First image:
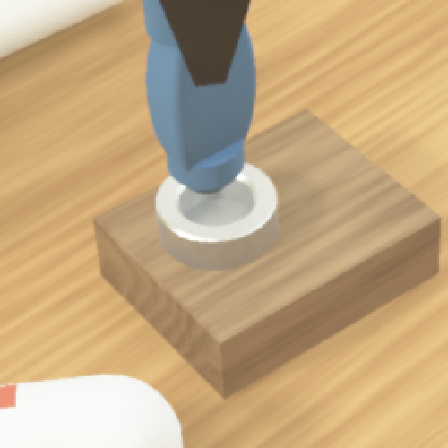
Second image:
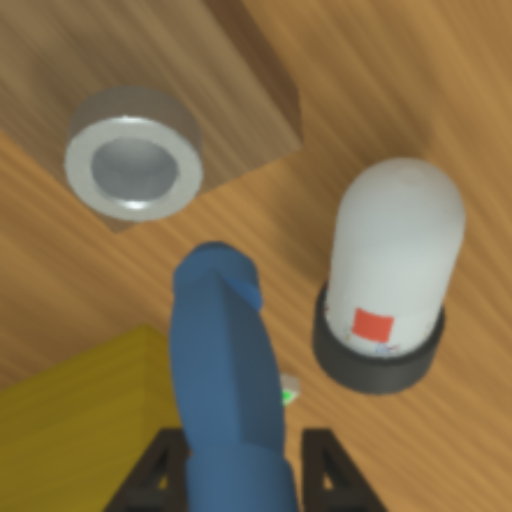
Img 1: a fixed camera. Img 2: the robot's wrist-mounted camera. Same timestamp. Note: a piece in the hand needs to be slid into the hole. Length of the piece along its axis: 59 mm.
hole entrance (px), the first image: (216, 197)
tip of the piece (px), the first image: (206, 177)
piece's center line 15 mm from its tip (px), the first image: (203, 118)
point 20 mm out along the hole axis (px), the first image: (210, 117)
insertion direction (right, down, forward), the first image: [0.05, 0.71, 0.71]
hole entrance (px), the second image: (133, 174)
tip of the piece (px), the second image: (212, 257)
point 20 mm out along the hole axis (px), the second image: (128, 265)
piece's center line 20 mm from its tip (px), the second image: (225, 359)
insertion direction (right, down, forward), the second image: [-0.03, -0.86, 0.51]
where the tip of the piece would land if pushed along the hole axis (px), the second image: (211, 181)
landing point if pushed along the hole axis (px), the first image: (212, 246)
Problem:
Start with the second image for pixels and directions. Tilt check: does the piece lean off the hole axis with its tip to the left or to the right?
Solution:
left
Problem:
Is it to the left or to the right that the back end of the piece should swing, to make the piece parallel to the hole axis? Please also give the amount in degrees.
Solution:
5° left
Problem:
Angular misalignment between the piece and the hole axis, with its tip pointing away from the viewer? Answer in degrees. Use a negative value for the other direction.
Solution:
1
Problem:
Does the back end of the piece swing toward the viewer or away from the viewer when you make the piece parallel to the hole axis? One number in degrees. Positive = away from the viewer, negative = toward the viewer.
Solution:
1
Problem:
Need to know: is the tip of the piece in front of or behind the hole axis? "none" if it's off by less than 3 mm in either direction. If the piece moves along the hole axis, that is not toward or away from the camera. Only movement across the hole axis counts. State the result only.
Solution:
none
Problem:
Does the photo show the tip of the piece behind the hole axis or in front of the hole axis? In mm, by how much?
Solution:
0.7 mm behind
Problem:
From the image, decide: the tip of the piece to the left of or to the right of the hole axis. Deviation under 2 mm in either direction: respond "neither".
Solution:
right
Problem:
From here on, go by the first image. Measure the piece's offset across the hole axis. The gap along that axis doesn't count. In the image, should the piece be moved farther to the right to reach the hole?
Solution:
Yes
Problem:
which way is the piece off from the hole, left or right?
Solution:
left
